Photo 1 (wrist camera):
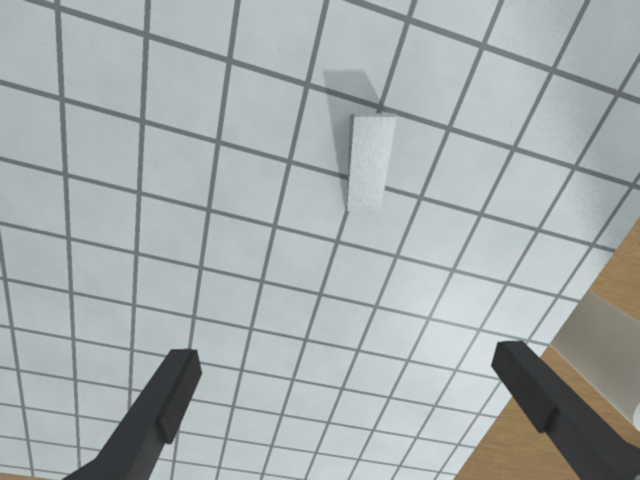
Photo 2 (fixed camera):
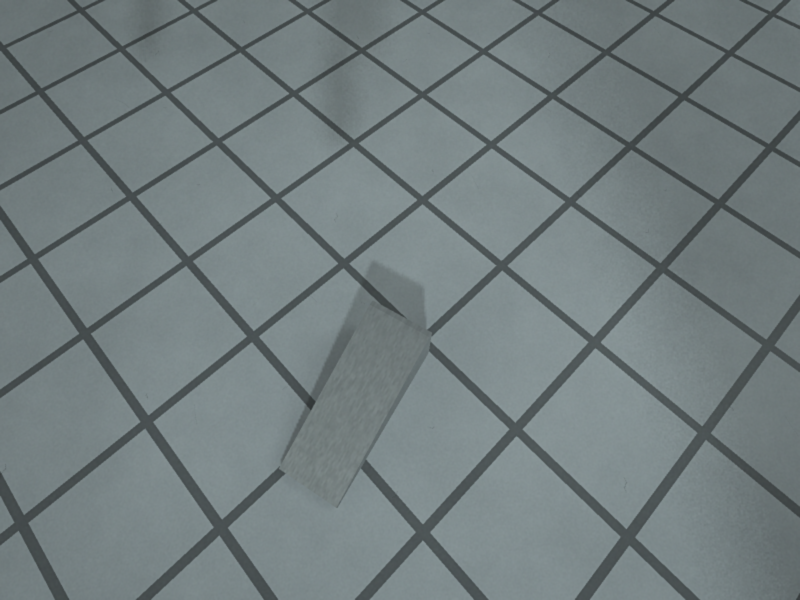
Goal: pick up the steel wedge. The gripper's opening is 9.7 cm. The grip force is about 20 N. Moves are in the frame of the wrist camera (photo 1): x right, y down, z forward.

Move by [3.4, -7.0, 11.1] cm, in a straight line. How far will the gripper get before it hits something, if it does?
All the way

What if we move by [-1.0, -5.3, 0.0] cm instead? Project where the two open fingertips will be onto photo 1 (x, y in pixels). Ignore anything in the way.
[170, 200] and [463, 195]

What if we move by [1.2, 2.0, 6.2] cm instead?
[268, 350] and [448, 346]

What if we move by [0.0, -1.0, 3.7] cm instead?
[233, 305] and [446, 300]

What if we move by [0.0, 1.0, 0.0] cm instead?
[200, 392] and [493, 384]
